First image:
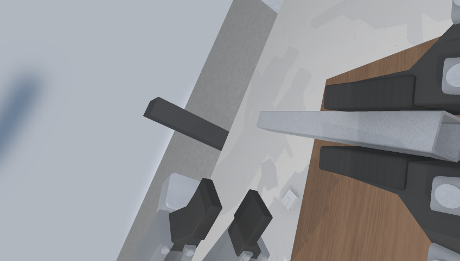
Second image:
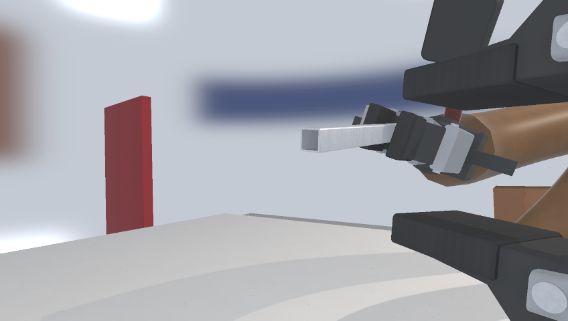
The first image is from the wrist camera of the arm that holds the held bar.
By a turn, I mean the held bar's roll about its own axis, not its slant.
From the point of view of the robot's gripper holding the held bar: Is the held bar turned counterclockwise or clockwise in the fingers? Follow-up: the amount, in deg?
clockwise, 13°
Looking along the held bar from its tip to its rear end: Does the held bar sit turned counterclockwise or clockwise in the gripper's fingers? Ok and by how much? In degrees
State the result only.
counterclockwise, 13°
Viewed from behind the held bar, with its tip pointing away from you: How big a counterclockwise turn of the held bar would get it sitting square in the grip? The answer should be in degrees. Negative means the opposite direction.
13
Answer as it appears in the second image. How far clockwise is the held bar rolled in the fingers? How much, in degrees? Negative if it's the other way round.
-13
